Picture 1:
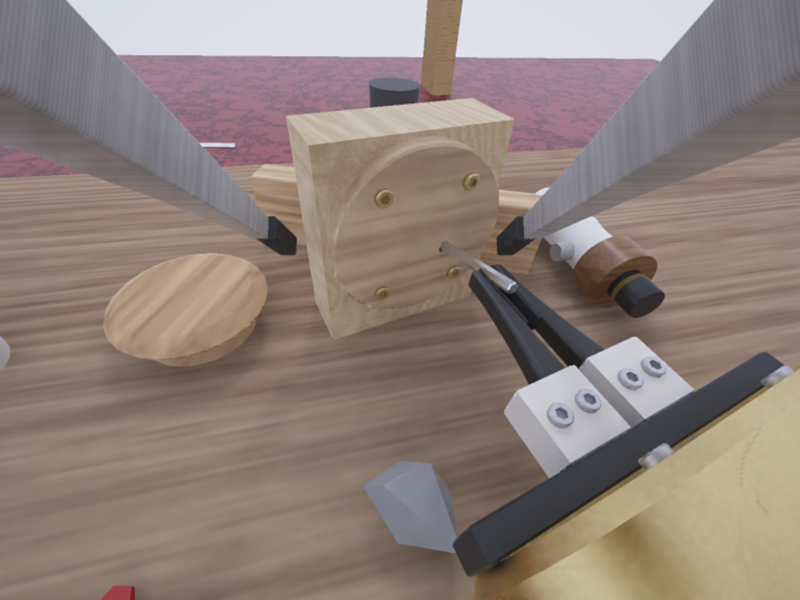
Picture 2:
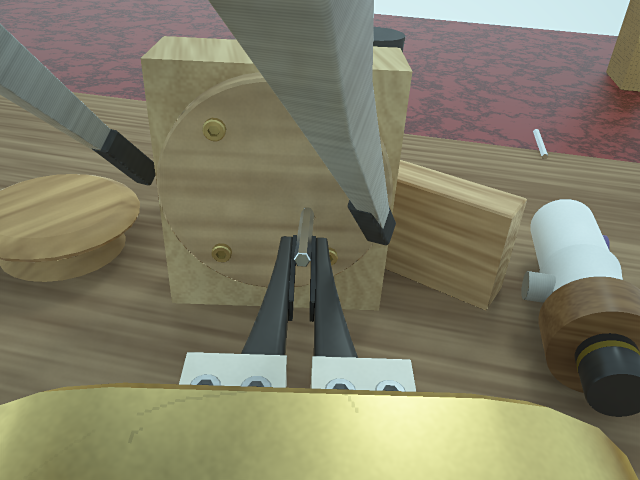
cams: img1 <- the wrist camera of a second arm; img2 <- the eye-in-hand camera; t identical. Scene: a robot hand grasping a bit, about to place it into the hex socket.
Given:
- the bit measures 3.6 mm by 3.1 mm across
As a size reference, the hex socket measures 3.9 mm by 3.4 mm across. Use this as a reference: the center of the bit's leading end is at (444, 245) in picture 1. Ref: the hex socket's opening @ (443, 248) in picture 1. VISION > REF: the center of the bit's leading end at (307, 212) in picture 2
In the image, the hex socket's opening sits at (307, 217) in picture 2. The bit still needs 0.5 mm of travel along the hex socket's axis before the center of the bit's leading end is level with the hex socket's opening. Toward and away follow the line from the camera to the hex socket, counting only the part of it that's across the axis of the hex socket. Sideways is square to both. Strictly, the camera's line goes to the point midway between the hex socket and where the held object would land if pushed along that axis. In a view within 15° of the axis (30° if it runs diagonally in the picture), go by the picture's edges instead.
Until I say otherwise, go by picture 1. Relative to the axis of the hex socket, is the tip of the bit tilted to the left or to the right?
Left
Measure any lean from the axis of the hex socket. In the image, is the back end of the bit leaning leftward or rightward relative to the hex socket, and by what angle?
Rightward, 8.3°
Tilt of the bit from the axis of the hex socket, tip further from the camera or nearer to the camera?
Further
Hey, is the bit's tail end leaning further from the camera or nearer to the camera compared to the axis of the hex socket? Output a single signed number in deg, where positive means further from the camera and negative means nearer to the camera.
-11.9
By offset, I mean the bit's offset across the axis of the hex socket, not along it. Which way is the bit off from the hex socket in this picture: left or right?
right
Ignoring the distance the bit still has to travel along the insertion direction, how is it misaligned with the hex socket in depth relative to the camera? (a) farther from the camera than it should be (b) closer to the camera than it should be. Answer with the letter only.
b
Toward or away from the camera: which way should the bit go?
Away from the camera
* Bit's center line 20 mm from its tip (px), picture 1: (477, 265)
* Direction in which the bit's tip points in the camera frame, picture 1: [-0.42, -0.44, 0.79]
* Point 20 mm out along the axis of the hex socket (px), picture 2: (306, 258)
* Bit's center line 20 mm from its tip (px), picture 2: (304, 235)
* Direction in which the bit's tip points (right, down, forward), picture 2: [0.01, -0.32, 0.95]
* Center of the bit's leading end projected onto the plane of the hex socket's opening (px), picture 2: (307, 212)
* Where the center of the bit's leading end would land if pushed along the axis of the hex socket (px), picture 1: (443, 244)
